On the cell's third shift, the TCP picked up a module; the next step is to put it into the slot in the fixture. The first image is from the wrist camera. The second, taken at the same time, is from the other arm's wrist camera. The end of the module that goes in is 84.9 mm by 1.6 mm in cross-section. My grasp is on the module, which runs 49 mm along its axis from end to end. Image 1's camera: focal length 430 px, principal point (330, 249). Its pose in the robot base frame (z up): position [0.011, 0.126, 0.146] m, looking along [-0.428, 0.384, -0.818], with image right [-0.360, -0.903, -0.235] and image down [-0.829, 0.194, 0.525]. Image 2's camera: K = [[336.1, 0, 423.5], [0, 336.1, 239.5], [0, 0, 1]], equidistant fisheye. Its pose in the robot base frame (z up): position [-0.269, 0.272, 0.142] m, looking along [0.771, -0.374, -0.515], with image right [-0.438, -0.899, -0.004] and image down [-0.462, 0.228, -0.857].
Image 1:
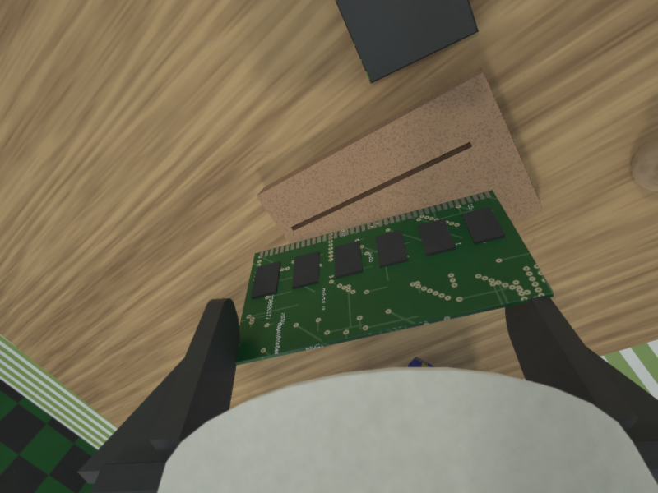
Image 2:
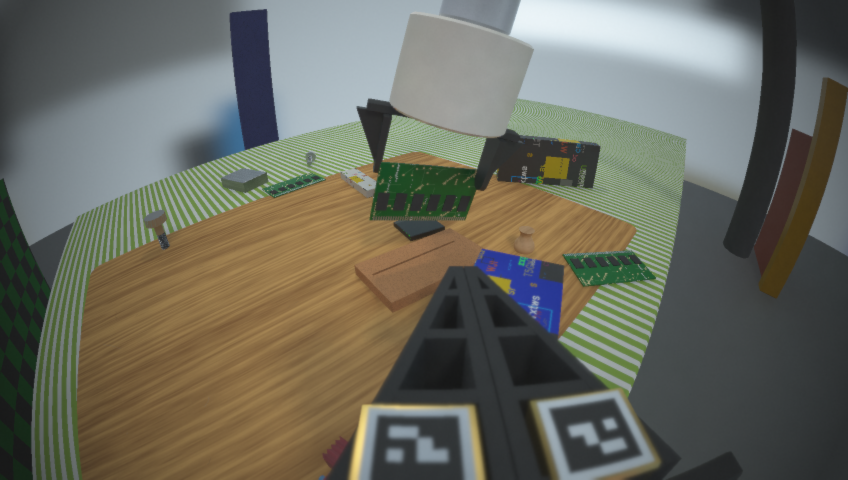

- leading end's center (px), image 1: (367, 224)
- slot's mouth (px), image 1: (371, 191)
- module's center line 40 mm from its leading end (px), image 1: (378, 307)
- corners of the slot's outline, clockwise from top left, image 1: (293, 226), (466, 143), (468, 148), (295, 229)
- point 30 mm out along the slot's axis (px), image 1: (358, 225)
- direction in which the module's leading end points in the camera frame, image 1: [-0.01, -0.62, 0.79]
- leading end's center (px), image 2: (420, 220)
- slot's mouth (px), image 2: (416, 256)
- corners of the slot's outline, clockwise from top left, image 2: (373, 273), (452, 241), (453, 242), (374, 274)
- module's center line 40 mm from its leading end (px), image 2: (432, 176)
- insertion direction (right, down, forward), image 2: [0.00, 0.86, 0.51]
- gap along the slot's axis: 33.6 mm
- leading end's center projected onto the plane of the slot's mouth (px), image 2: (420, 254)
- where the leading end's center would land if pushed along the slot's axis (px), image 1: (381, 185)

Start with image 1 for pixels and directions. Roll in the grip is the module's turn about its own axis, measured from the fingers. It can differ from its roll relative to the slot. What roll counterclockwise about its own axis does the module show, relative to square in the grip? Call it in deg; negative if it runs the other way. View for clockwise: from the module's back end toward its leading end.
14

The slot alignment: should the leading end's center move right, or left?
left

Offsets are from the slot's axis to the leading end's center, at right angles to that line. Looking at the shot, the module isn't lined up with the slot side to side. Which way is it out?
Right

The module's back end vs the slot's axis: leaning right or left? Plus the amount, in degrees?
right, 15°

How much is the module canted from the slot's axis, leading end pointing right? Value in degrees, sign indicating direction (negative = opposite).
-15

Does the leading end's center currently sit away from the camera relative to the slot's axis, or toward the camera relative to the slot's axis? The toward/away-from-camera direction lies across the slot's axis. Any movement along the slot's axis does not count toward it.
toward

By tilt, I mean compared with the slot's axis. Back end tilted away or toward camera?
away

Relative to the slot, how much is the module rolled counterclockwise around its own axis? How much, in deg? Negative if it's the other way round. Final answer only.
-15

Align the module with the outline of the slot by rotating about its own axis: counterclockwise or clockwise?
counterclockwise

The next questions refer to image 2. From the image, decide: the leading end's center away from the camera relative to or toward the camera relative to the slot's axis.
away

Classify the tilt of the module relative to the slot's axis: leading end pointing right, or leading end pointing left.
left

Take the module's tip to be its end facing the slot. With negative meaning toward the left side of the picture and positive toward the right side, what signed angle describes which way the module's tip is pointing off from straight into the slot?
-14°

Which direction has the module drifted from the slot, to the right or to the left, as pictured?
It has drifted to the right.

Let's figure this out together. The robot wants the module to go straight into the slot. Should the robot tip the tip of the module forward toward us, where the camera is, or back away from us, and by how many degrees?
Forward toward us, 5 degrees.

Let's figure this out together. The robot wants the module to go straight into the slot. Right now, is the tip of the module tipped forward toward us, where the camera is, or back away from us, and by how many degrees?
Back away from us, 5 degrees.
